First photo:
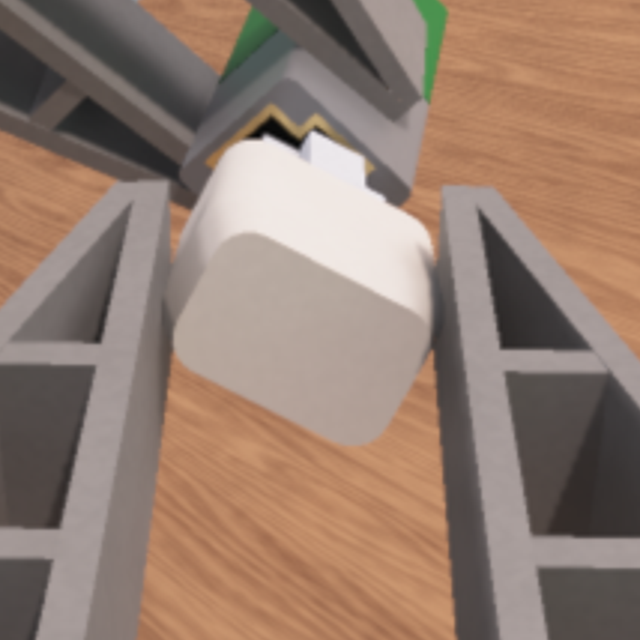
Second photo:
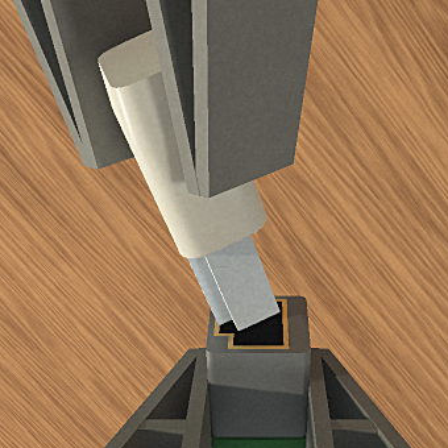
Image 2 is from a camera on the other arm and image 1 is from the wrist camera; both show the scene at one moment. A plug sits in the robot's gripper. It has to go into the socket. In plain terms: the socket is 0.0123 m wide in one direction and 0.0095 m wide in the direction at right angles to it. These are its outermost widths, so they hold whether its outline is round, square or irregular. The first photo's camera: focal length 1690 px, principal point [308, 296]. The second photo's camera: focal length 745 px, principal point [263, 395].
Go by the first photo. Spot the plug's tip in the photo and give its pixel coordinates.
[306, 198]
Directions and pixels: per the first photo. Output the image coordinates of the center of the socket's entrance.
[294, 184]
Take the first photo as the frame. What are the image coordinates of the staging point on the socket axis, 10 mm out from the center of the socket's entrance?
[275, 244]
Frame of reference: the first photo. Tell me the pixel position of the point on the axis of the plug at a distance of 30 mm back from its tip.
[303, 305]
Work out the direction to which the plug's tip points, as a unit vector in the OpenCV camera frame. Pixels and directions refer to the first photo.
[0.01, -0.30, 0.95]
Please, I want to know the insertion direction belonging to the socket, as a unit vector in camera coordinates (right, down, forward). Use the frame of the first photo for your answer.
[0.15, -0.56, 0.82]
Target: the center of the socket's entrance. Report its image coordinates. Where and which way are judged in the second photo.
[258, 322]
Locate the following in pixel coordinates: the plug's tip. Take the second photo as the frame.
[248, 302]
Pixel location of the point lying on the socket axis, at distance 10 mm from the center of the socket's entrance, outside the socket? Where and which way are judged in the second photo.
[258, 263]
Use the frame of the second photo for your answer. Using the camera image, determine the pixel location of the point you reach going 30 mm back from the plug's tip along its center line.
[170, 114]
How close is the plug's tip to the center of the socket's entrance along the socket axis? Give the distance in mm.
3 mm
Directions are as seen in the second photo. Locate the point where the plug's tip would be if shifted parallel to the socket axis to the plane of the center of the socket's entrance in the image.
[248, 319]
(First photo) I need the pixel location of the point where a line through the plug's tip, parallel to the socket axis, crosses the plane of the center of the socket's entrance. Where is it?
[312, 180]
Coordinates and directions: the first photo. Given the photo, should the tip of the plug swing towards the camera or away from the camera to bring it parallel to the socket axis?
Towards
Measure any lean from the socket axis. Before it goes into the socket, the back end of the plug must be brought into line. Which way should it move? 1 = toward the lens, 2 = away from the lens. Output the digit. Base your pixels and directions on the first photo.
2
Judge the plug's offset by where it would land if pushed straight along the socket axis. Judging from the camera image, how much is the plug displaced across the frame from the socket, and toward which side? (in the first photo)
1 mm toward the right
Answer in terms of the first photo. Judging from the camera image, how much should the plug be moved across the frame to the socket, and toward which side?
1 mm toward the left
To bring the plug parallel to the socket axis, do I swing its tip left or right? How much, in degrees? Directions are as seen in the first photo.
Right, 3°
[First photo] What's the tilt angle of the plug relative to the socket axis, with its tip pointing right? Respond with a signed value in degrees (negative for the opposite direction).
-3
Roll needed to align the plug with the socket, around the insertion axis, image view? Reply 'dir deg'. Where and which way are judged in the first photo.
cw 17
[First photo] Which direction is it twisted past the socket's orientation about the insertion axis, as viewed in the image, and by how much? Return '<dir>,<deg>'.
counterclockwise,17
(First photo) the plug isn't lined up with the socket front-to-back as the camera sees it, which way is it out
forward, toward the camera
